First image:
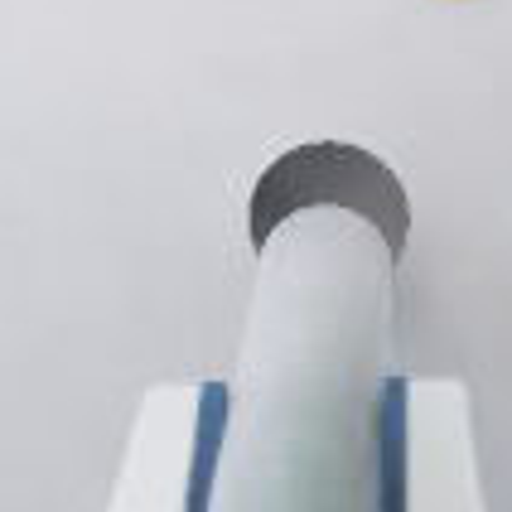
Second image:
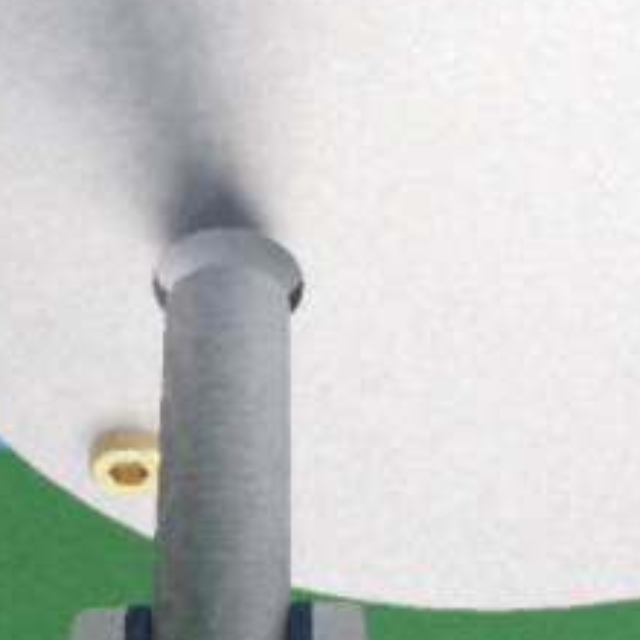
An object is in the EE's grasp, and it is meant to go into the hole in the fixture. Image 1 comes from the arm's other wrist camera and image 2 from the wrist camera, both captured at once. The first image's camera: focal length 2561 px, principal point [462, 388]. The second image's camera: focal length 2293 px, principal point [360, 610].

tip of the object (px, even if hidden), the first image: [326, 263]
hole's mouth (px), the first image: [329, 219]
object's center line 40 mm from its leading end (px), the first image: [300, 470]
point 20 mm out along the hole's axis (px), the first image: [317, 305]
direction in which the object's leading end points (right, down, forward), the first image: [-0.01, -0.35, 0.94]
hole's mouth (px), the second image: [228, 284]
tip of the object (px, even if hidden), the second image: [227, 297]
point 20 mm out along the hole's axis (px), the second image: [224, 477]
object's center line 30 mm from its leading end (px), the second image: [221, 607]
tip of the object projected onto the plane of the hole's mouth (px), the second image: [228, 263]
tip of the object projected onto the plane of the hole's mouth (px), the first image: [328, 248]

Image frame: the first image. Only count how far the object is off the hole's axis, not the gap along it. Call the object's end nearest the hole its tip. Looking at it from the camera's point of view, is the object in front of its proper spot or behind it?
behind

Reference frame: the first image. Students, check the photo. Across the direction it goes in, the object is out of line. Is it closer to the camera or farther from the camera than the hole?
Farther

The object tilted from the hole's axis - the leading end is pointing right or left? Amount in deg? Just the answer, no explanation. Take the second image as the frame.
0 degrees

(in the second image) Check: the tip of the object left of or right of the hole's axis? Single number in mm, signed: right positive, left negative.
0
